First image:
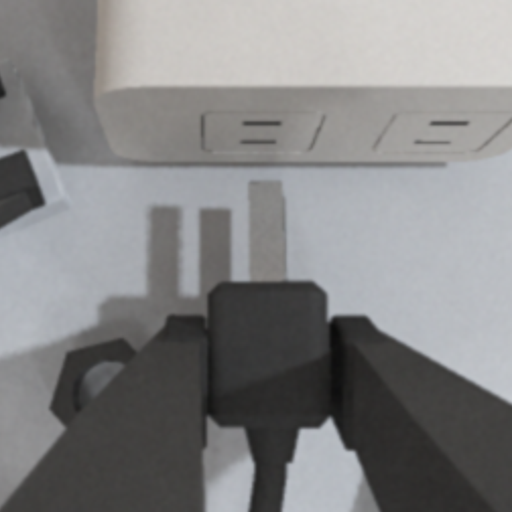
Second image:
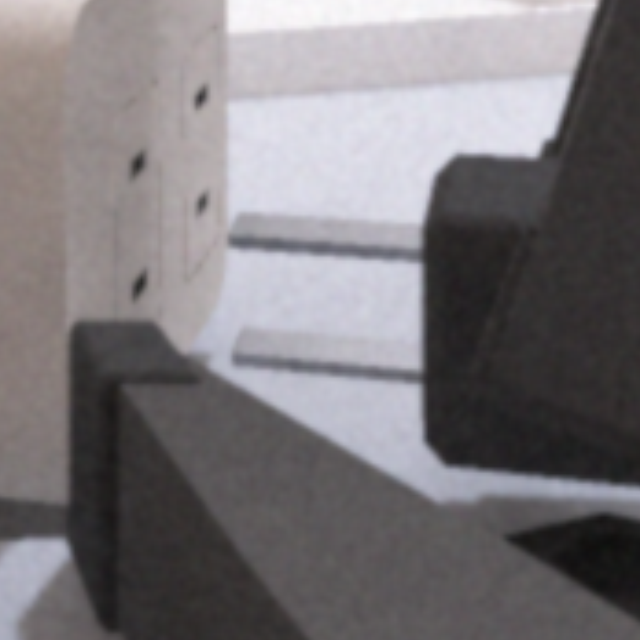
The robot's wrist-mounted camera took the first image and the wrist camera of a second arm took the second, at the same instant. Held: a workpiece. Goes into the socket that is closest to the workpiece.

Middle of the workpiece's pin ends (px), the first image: (267, 189)
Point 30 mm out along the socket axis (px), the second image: (447, 247)
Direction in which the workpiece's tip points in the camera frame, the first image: [0.00, -0.96, 0.28]
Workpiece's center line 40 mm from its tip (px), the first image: (271, 406)
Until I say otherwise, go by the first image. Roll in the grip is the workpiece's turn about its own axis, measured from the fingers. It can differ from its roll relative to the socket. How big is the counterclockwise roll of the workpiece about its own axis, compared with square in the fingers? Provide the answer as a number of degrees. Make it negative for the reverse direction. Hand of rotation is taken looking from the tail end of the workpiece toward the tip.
7.8
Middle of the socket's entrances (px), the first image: (260, 133)
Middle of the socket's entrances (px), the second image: (138, 225)
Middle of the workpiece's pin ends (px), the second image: (234, 288)
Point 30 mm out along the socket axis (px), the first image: (262, 294)
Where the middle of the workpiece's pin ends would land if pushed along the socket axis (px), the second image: (142, 280)
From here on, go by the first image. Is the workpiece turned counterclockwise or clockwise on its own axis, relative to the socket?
Counterclockwise
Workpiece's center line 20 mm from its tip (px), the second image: (440, 305)
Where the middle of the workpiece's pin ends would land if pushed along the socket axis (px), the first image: (266, 142)
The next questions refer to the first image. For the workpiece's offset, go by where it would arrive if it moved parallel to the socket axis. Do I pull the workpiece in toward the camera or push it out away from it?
Pull it in toward the camera, 6.4 mm.
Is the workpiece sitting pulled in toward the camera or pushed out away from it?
Pushed out away from the camera, 6.4 mm.
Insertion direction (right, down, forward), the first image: [0.00, -0.96, 0.28]
